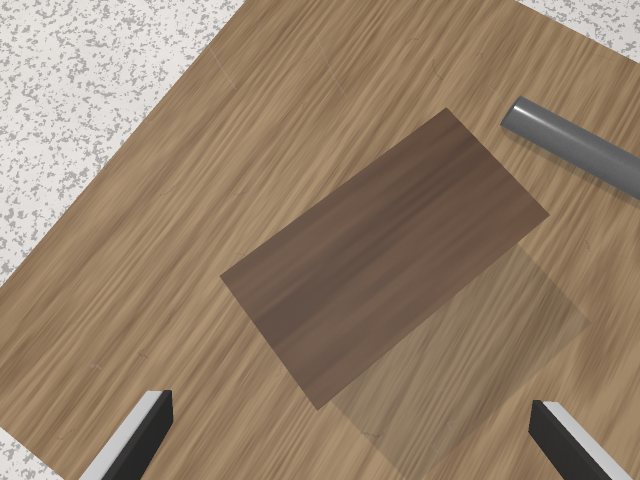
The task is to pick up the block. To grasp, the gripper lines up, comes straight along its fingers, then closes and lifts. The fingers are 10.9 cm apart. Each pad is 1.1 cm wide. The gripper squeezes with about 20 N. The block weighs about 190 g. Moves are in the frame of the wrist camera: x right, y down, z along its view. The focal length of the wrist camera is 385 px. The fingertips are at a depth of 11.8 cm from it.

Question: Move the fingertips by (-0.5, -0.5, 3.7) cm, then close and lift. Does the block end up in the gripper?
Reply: No

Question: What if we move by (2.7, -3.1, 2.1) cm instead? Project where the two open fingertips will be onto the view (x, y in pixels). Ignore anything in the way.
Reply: (269, 296) and (572, 304)

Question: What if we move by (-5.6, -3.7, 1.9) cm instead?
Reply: (36, 277) and (341, 285)

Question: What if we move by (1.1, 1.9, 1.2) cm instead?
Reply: (220, 445) and (545, 455)

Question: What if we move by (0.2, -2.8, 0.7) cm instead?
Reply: (188, 311) and (525, 320)

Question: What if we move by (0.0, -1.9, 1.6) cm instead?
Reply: (190, 332) and (504, 340)
